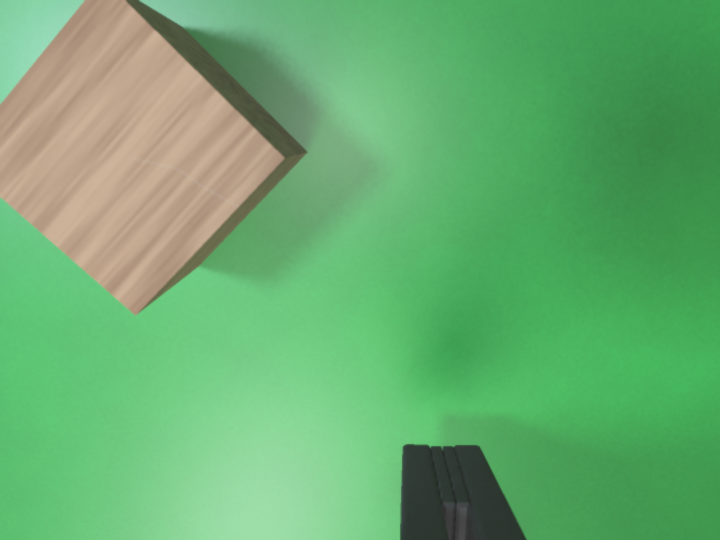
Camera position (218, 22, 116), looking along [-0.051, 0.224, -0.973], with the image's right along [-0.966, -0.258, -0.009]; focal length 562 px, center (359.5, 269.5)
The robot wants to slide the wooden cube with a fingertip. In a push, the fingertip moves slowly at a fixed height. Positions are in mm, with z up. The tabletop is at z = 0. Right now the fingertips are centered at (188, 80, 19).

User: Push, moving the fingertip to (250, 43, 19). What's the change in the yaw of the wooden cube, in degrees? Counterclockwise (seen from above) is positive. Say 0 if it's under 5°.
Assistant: -32

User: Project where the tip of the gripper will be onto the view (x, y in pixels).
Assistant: (155, 204)

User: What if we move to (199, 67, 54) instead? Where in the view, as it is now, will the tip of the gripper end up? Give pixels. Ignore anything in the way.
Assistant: (416, 520)

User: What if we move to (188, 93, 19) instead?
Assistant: (422, 528)

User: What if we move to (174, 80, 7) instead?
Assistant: (494, 456)

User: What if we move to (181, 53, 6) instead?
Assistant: (502, 332)

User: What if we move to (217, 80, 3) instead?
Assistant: (301, 399)
